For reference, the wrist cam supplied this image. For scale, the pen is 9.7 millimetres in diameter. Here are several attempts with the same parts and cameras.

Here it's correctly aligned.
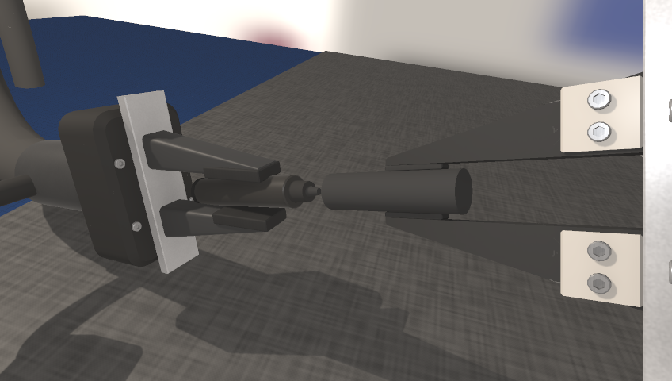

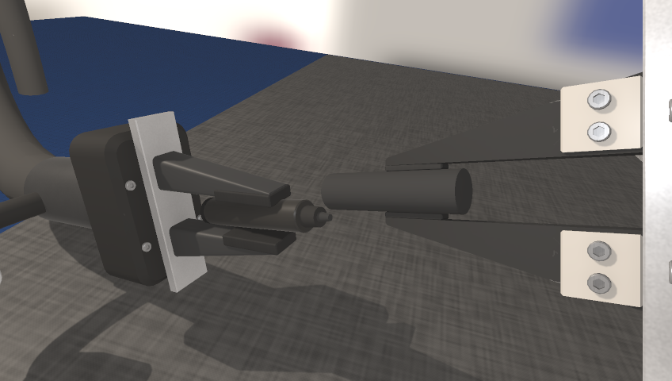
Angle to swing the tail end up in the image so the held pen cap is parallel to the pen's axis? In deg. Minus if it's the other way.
0.0
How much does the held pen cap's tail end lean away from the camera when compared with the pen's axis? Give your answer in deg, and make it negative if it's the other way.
0.0
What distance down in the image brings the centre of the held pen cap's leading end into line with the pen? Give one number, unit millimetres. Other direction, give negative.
11
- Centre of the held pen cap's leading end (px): [332, 191]
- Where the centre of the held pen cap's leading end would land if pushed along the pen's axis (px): [324, 191]

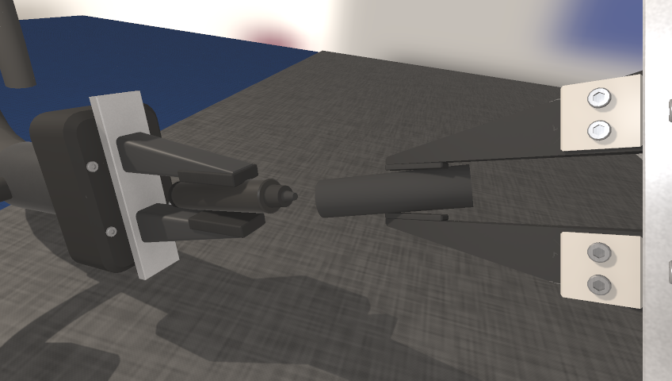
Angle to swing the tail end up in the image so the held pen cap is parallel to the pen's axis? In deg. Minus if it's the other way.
-5.6
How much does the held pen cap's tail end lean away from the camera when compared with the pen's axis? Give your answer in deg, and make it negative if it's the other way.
20.9
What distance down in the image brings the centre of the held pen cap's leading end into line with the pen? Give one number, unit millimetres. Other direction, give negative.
-1
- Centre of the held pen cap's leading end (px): [321, 198]
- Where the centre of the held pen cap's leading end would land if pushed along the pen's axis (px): [299, 198]

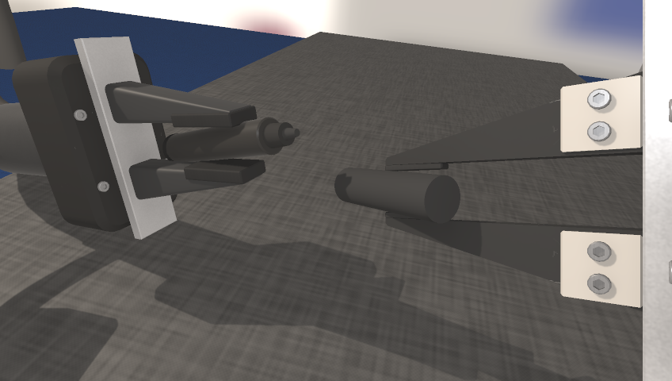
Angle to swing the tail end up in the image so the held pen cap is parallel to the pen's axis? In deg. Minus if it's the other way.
3.3
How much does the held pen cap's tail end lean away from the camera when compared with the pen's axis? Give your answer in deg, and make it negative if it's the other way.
-21.6
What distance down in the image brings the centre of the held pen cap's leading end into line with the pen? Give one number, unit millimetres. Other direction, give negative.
-22
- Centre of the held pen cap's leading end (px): [349, 184]
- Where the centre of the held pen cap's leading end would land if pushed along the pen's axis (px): [344, 184]

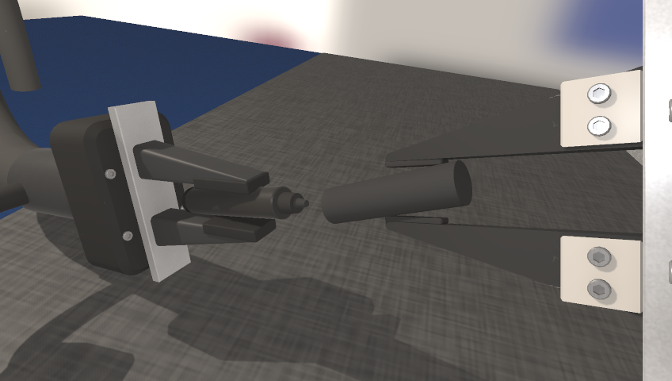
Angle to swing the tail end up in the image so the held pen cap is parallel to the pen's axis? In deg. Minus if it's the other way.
-9.1
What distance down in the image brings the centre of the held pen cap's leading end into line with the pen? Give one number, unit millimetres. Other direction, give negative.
-1
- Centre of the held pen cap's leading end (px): [332, 205]
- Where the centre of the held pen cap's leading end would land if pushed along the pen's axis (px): [309, 205]
